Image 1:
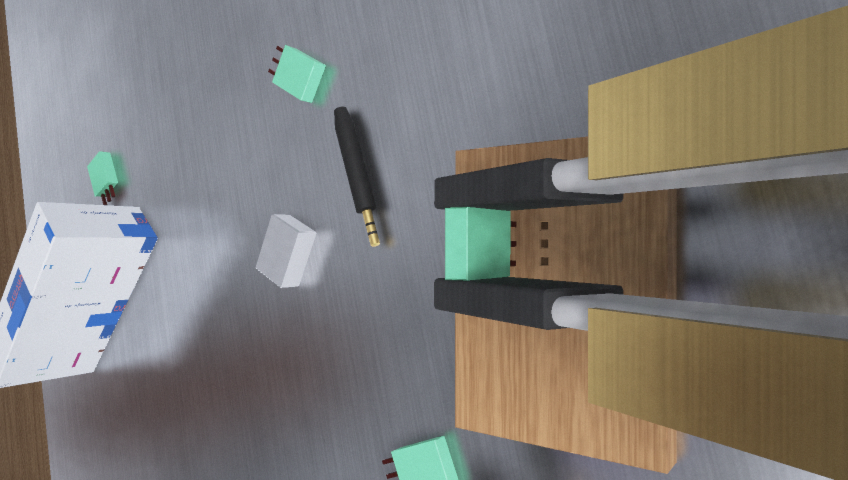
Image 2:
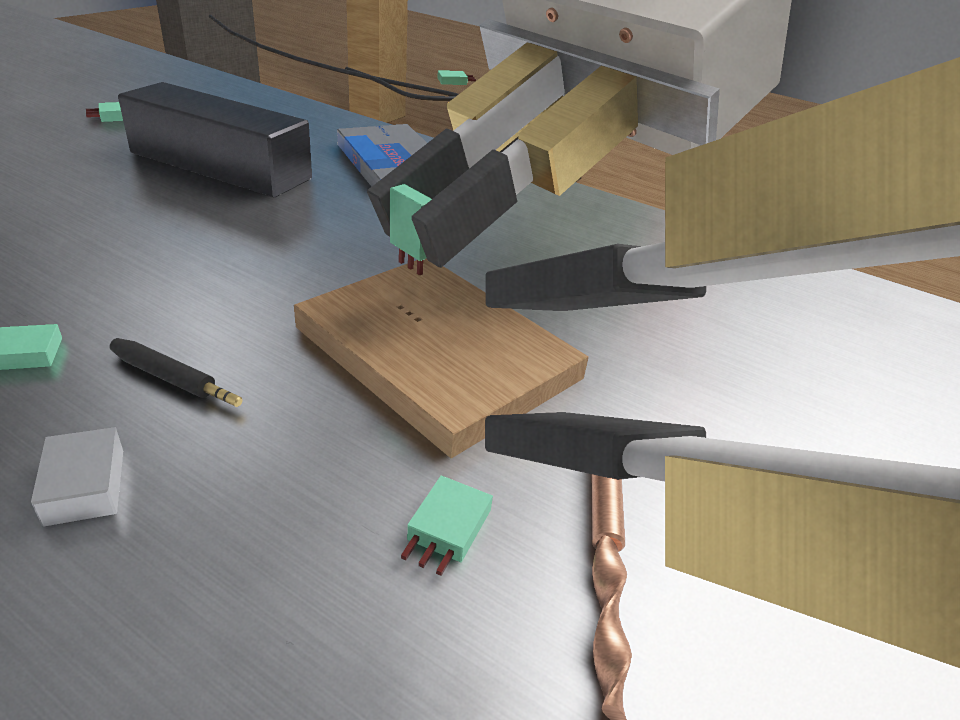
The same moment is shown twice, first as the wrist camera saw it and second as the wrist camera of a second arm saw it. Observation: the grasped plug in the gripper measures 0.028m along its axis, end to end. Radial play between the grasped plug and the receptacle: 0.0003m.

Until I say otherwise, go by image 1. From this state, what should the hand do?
It's lined up and straight, so push it straight in.
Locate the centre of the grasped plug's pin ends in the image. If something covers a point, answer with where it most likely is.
(513, 243)
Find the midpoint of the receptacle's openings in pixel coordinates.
(544, 243)
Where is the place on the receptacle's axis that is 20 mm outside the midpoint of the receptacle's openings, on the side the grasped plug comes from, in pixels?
(511, 243)
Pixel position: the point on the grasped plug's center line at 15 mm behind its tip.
(484, 243)
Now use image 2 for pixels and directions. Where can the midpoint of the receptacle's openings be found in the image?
(409, 312)
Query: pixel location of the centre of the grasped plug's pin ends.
(410, 268)
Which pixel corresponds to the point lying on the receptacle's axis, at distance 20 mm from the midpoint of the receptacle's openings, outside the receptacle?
(410, 265)
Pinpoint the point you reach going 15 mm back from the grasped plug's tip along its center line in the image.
(411, 229)
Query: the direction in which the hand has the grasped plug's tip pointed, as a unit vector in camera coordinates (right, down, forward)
[-0.08, 0.80, 0.60]
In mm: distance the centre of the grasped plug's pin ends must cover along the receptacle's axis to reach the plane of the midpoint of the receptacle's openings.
19 mm
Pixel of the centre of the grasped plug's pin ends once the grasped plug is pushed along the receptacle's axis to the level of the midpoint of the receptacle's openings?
(409, 313)
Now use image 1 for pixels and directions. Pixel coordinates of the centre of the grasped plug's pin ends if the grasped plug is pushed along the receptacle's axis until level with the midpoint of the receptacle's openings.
(543, 243)
